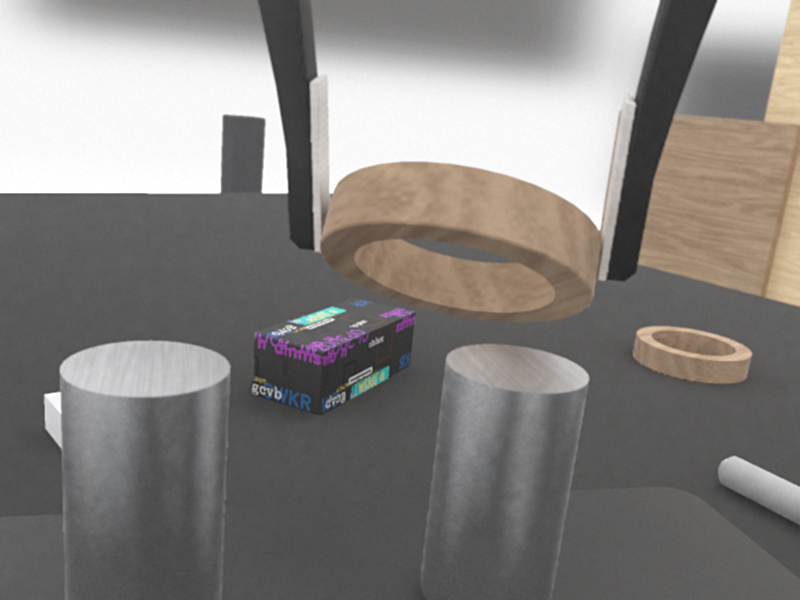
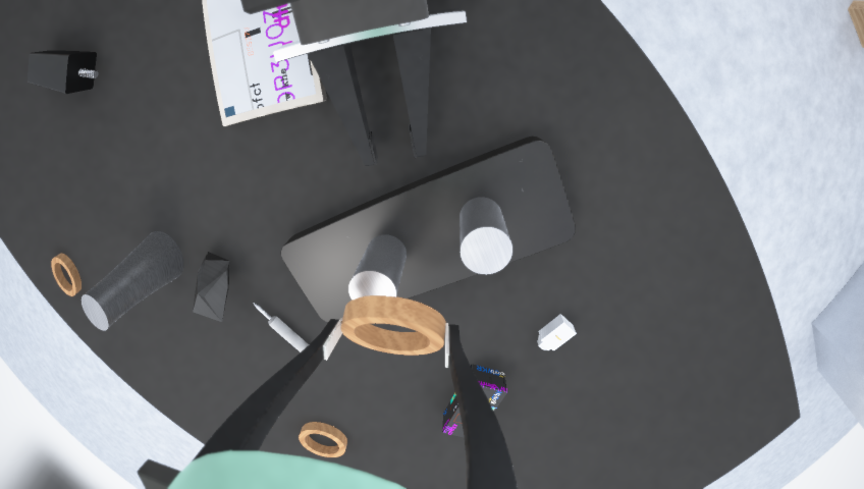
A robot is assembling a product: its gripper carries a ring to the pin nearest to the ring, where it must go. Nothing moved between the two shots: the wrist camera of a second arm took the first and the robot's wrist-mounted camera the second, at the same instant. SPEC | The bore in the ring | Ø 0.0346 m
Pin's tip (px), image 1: (516, 366)
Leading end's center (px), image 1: (452, 279)
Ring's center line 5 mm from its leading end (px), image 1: (458, 252)
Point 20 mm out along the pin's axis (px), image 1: (534, 247)
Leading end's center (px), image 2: (395, 318)
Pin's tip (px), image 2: (372, 292)
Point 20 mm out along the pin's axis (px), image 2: (363, 316)
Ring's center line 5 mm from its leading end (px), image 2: (393, 328)
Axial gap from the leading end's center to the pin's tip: 11.9 mm
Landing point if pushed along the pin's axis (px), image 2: (398, 303)
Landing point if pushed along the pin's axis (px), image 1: (445, 345)
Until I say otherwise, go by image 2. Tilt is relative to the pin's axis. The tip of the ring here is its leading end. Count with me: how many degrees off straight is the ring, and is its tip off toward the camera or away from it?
30 degrees, toward the camera.
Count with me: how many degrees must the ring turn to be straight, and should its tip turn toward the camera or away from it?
30 degrees, away from the camera.
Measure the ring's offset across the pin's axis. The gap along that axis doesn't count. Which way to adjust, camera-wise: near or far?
Near.
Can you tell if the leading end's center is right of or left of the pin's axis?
Right
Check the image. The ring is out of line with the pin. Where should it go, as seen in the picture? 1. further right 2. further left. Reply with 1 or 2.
2
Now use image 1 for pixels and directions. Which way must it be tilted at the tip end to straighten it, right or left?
right
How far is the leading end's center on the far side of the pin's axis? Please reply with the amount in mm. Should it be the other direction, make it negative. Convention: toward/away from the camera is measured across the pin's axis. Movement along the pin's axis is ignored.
6.4
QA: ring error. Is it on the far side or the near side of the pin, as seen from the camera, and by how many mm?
Far side, 6.4 mm
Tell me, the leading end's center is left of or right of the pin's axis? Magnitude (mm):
Left, 12.5 mm
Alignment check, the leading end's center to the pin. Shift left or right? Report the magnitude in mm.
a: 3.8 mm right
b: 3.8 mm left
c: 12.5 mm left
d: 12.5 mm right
d
